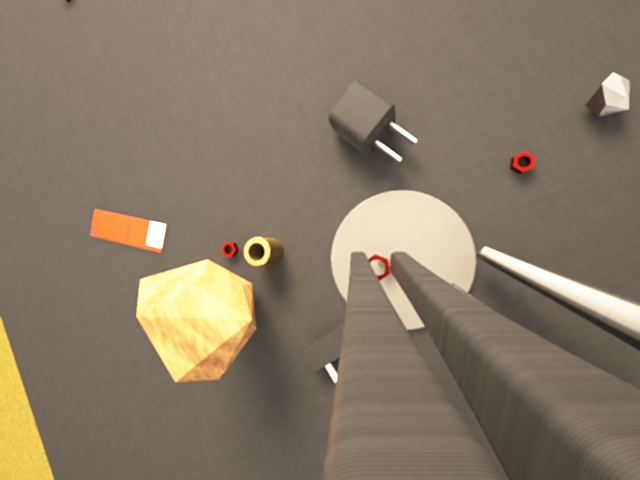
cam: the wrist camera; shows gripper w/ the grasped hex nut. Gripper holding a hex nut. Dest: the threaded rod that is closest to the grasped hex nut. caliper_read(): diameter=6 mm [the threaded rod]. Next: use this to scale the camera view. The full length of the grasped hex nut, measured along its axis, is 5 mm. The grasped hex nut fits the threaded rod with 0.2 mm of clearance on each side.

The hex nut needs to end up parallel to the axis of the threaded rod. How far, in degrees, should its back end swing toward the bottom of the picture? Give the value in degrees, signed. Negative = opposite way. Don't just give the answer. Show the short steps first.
Leading end at [377, 267]
10 mm back along its center line: [376, 268]
If it were straight, that would be at [376, 268]
The difference has a component of 0.2 px toward the top of the picture
At about 2.62 px/mm, that's 0.2 / 2.62 = 0.1 mm
Its back end leans asin(0.1 / 10) = 1° that way, so its leading end points toward the bottom of the picture
So: 1

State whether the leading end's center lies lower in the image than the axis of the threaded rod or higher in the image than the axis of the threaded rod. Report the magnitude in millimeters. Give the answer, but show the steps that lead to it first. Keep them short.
Leading end at [377, 267], threaded rod at [383, 263]
Gap along the axis ≈ 43.6 mm
Pushed straight on, it lands at [381, 262]
Its miss has a component of 1.0 px toward the top of the picture
Scale that way ≈ 1.76 px/mm
Offset = 1.0 / 1.76 = 0.6 mm
So: higher, 0.6 mm

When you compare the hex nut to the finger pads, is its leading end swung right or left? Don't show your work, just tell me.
right

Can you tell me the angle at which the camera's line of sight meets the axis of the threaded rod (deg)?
3°

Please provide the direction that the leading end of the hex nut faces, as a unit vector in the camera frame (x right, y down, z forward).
[0.25, 0.04, 0.97]
